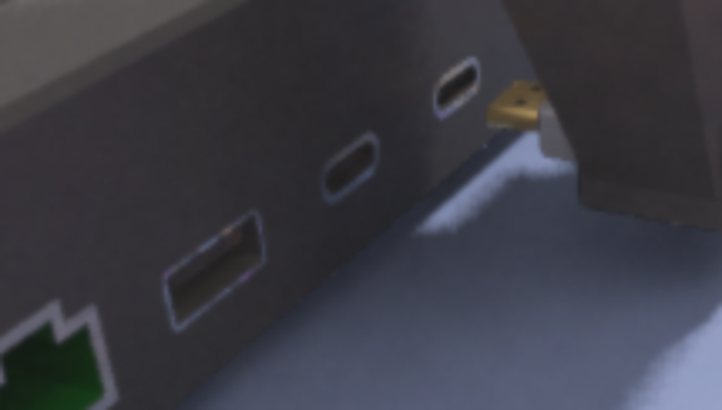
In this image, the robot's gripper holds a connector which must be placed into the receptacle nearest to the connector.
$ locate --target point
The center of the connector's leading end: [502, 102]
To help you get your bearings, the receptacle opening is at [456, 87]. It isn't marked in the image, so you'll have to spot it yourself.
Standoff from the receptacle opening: 6.1 mm

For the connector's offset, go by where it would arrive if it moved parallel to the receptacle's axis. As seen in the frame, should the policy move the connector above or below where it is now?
Above

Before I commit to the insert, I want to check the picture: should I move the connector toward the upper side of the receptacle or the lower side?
Move it toward the upper side in the picture.

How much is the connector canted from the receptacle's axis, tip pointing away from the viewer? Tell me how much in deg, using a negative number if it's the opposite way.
0.0

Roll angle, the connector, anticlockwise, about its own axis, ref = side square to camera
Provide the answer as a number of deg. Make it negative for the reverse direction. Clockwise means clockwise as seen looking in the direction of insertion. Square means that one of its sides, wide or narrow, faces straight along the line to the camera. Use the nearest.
29.0
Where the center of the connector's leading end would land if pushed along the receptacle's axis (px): [453, 94]

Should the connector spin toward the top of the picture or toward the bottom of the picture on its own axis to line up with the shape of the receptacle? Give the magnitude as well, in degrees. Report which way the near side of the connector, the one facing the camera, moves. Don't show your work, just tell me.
2.6° up
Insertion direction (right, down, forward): [-0.91, -0.18, 0.37]
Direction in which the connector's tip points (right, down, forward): [-0.91, -0.18, 0.37]

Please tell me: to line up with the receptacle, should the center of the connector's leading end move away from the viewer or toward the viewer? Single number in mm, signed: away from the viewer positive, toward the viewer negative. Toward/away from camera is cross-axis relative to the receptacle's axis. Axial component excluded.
0.5
